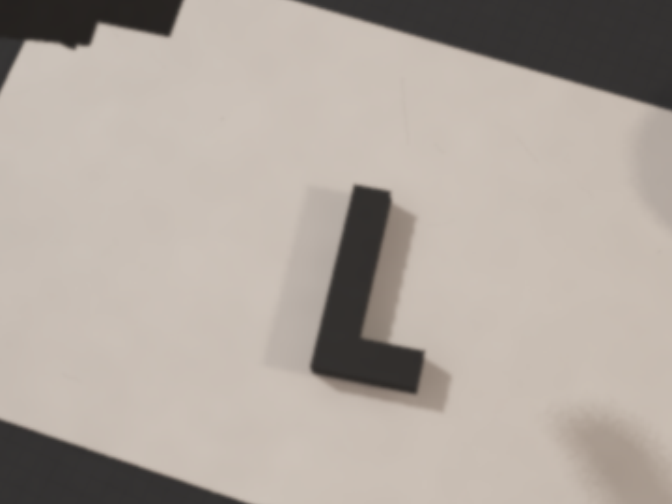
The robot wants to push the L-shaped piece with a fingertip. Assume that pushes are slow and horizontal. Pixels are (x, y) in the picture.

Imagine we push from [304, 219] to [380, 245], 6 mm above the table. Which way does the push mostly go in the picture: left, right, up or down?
right

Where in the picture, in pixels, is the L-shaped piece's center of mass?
[361, 302]

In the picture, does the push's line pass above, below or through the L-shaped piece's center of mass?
Above it

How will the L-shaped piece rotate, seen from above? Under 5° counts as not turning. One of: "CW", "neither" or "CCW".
CW
